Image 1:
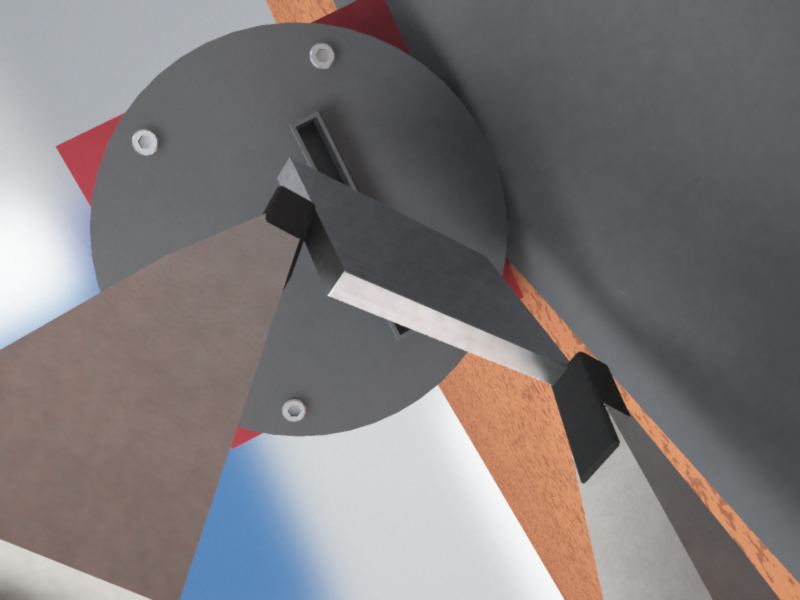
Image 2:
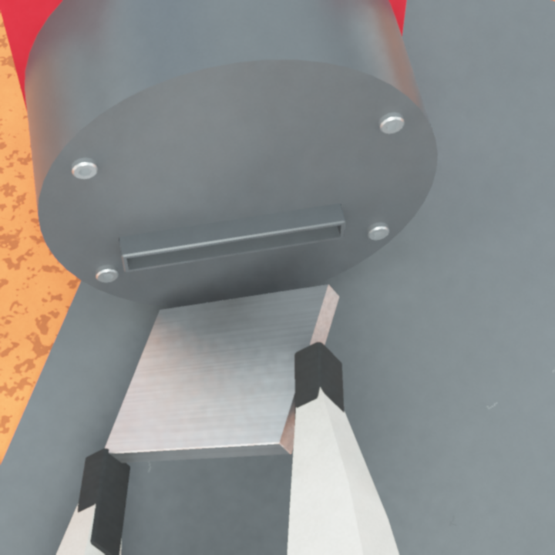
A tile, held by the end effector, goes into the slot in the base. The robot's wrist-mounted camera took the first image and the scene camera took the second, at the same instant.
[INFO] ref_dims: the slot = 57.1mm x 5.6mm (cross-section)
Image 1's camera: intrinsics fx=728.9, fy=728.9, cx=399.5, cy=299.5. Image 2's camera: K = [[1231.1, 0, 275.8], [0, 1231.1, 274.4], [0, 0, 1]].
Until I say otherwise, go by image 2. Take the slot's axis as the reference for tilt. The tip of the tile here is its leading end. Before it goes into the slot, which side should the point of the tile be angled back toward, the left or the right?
It should be angled back toward the left.

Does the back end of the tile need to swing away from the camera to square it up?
Yes

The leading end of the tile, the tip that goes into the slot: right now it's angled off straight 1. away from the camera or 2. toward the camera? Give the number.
1

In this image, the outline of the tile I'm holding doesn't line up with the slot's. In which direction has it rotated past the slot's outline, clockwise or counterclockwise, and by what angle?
Counterclockwise, 35°.

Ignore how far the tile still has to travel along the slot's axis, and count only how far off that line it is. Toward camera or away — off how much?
6 mm away from the camera.
